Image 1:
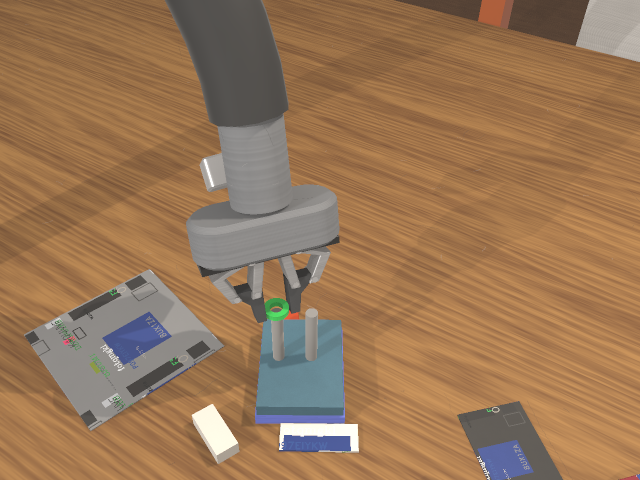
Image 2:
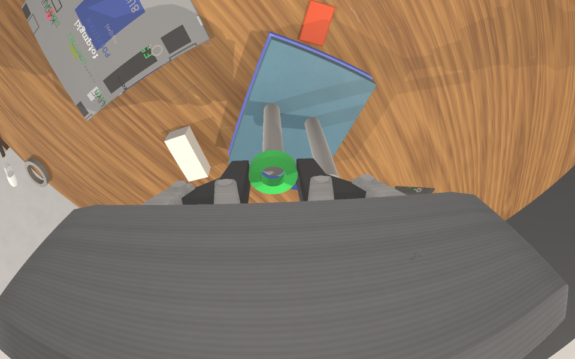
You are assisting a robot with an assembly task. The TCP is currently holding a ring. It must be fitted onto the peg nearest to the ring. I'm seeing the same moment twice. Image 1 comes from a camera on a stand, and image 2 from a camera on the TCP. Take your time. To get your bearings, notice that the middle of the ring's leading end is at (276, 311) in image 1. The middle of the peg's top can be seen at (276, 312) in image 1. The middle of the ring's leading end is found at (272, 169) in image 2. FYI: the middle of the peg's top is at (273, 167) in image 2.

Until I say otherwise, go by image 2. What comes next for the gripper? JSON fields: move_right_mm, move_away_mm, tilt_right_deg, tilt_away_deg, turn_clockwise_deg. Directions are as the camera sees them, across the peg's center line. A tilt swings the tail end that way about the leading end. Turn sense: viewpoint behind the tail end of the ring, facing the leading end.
{"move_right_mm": 0.3, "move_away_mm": 0.0, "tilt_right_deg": 0, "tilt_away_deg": 0, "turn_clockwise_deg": 0}
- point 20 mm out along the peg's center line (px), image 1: (276, 294)
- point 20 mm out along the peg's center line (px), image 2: (275, 203)
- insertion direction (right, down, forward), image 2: [-0.07, -0.67, 0.74]
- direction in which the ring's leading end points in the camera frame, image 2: [-0.07, -0.67, 0.74]
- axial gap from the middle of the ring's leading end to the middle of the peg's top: 1.2 mm
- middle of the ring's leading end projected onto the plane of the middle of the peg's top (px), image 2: (272, 167)
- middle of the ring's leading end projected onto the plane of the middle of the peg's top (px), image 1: (276, 312)

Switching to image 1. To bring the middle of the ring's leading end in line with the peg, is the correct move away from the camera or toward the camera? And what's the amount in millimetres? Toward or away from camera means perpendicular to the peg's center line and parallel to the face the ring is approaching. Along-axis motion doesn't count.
0.1 mm away
